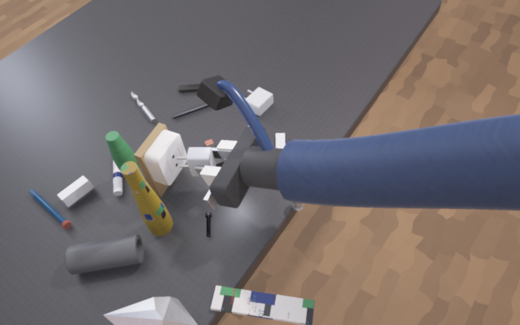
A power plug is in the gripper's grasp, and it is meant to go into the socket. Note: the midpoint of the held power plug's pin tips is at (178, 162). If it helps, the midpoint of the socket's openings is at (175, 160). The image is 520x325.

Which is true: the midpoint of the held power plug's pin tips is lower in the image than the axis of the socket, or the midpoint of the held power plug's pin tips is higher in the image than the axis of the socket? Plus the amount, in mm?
0 mm
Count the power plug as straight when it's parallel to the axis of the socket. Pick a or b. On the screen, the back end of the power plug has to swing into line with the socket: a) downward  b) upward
a
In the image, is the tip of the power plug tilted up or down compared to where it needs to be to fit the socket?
down
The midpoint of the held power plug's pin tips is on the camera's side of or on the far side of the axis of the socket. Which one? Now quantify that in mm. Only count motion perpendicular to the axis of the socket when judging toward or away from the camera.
Unclear from this view: probably between 10 mm to the camera's side and 2 mm to the far side. A closer look or another angle would help.
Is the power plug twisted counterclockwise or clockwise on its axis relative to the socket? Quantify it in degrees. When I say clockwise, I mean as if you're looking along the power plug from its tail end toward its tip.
Hard to tell from this view: somewhere between 17° clockwise and 11° counterclockwise. A closer look or another angle would help.
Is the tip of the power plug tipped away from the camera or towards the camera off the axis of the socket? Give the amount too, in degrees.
towards, 10°
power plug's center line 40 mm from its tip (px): (206, 162)
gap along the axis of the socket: 5 mm
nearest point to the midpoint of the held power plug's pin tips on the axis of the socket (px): (178, 162)
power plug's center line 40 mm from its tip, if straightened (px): (203, 170)
